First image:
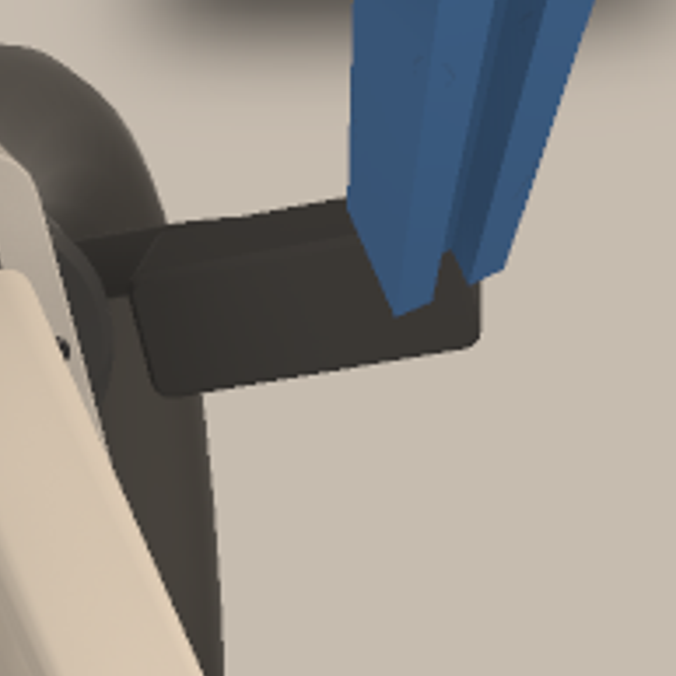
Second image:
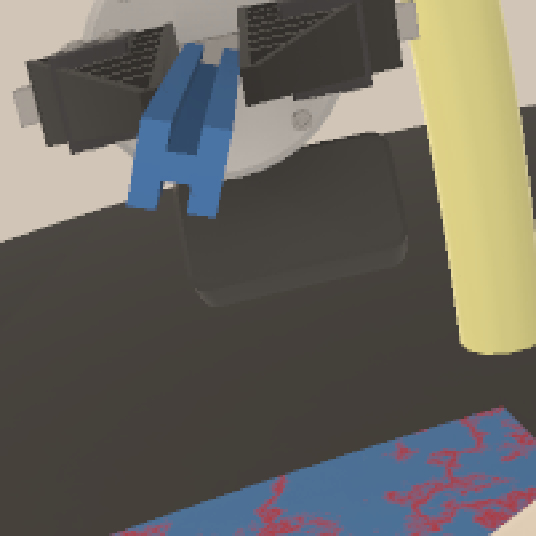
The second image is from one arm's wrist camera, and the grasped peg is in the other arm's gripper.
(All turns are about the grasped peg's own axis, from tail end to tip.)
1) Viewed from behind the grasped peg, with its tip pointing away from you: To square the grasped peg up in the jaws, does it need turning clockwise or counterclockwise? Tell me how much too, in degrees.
Clockwise, 22°
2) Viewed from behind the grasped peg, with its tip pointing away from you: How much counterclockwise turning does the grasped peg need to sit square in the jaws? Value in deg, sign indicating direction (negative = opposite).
-22
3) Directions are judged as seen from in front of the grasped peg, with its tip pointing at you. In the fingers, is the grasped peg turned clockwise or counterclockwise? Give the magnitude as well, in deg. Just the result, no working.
Clockwise, 22°
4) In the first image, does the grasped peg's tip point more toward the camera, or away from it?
Away
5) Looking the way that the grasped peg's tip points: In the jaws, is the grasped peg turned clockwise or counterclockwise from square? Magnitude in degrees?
Counterclockwise, 22°
